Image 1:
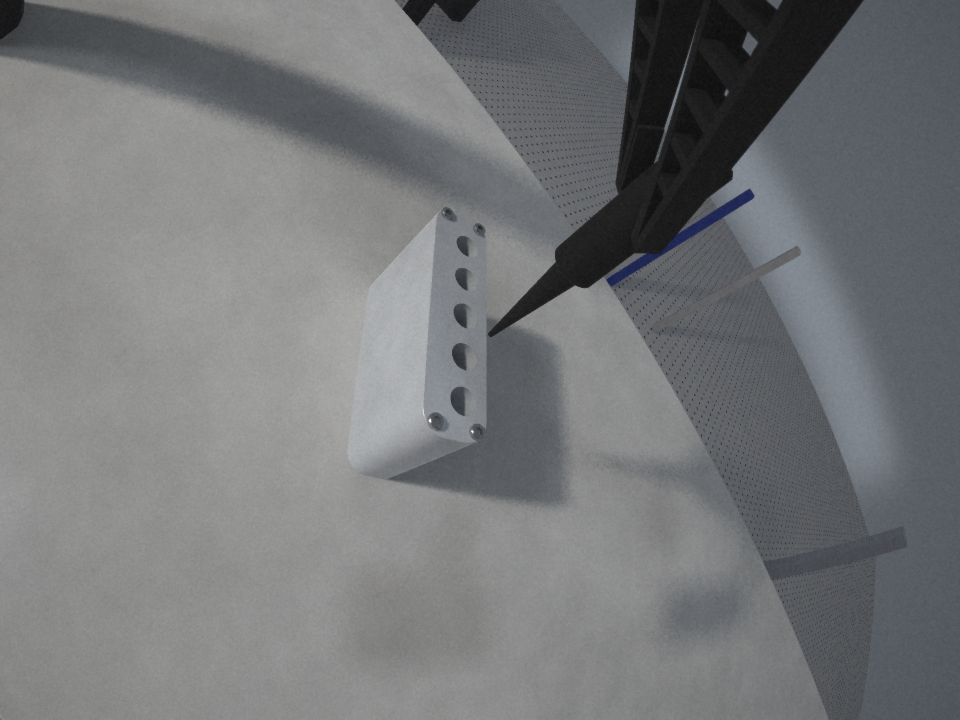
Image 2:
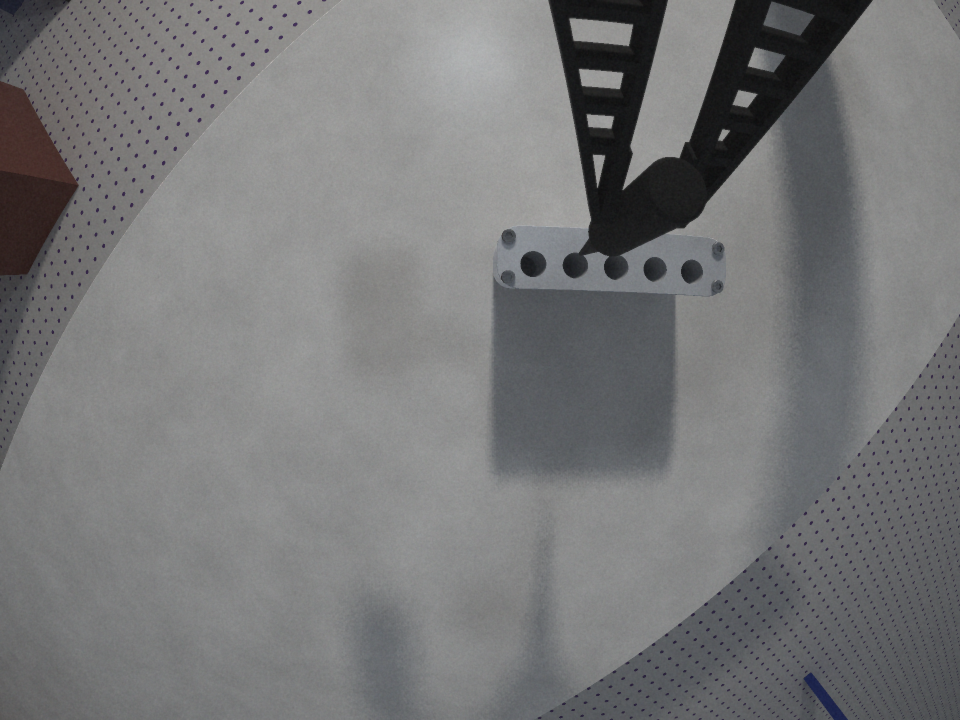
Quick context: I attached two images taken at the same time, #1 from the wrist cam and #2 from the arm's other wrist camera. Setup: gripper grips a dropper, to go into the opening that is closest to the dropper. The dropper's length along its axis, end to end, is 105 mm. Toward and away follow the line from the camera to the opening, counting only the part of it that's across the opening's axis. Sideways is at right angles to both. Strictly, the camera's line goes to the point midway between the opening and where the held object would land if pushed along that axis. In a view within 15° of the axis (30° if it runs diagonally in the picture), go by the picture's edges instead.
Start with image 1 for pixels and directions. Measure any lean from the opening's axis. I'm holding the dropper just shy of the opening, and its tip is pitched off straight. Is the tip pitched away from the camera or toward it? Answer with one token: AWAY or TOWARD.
AWAY

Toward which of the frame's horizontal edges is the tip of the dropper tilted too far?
Toward the bottom edge

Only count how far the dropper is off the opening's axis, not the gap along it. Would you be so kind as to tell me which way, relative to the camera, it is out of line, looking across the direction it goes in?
Toward the camera

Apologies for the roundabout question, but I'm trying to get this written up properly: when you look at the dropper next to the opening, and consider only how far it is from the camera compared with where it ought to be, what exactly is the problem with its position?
It's too close to the camera
